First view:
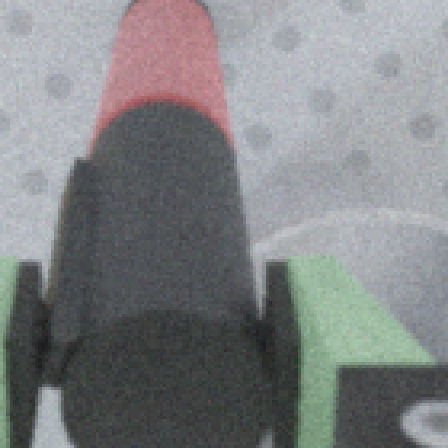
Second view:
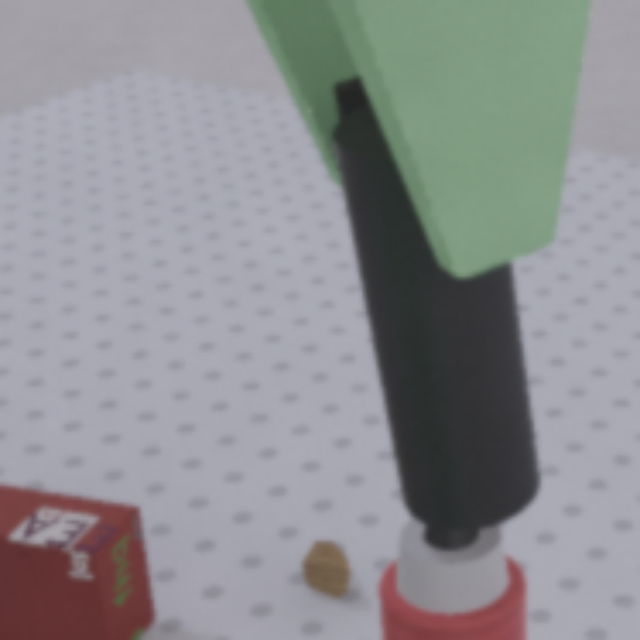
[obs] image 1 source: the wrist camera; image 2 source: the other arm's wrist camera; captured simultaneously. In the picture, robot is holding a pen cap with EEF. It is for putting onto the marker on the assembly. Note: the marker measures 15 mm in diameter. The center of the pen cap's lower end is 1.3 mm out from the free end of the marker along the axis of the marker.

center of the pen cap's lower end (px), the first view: (162, 171)
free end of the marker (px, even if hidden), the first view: (160, 193)
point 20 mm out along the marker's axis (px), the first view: (158, 244)
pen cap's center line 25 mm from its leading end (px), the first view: (163, 264)
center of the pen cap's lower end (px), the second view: (471, 489)
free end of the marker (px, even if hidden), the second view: (449, 504)
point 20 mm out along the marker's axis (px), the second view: (445, 367)
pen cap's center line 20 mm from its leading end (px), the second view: (450, 360)
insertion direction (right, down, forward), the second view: [0.00, 0.89, 0.46]
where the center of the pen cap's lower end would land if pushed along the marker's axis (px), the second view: (472, 497)
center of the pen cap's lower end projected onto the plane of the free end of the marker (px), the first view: (162, 168)
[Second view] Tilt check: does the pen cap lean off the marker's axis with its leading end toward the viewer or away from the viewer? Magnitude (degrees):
4° away
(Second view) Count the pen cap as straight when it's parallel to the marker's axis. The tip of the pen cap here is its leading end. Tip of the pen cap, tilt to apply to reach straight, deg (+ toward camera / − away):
4°
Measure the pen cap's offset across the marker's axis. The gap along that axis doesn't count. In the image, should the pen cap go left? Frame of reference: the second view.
Yes
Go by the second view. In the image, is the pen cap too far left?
No
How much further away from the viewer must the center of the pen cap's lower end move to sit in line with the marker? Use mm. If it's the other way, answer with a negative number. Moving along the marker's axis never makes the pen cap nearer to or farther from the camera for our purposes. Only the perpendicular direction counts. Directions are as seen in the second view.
-1.3
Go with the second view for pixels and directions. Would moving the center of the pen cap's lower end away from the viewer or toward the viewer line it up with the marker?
toward
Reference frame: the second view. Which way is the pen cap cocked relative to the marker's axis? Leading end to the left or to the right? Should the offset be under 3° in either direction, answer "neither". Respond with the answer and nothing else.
right
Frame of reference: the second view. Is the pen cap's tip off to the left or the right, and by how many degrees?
The right, 6°
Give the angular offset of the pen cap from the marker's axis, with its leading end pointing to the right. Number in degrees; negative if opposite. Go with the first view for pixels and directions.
-1
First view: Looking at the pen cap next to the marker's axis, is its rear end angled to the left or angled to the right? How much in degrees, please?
1° right
